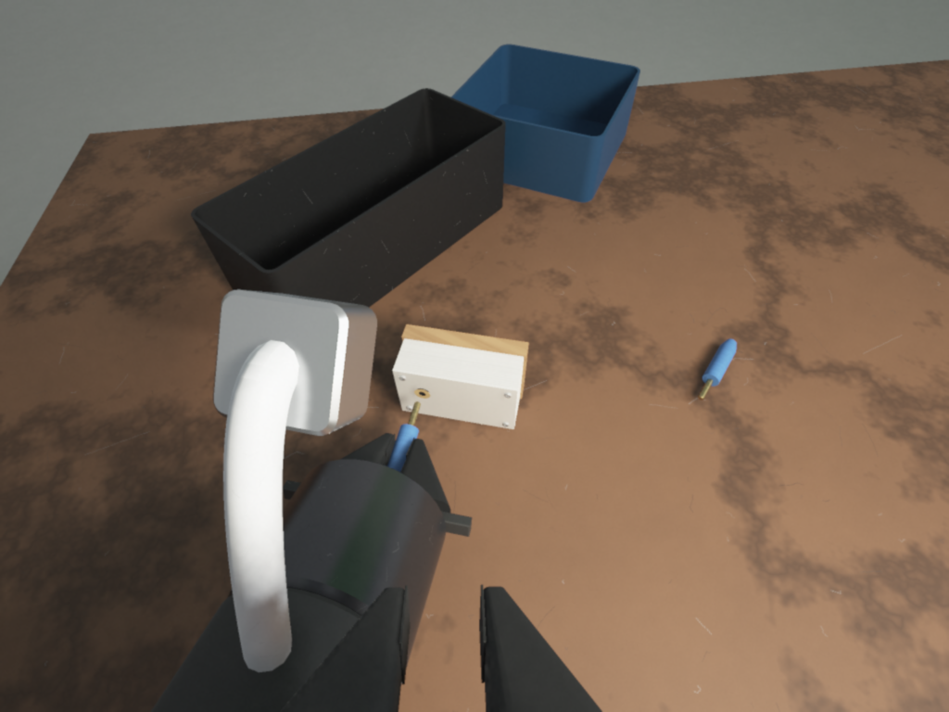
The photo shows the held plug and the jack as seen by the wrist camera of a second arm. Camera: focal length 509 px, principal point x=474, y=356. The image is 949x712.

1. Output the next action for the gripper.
Shift the held plug 1 mm to the right and 4 mm further from the camera. Then slide it straight in.
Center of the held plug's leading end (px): x=417, y=402
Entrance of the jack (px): x=422, y=393
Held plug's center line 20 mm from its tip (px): x=408, y=432
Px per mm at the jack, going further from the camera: 0.8
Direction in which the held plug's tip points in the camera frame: [0.20, -0.79, 0.58]
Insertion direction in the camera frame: [0.20, -0.79, 0.59]
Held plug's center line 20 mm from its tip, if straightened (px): x=408, y=432
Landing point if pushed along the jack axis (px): x=421, y=390
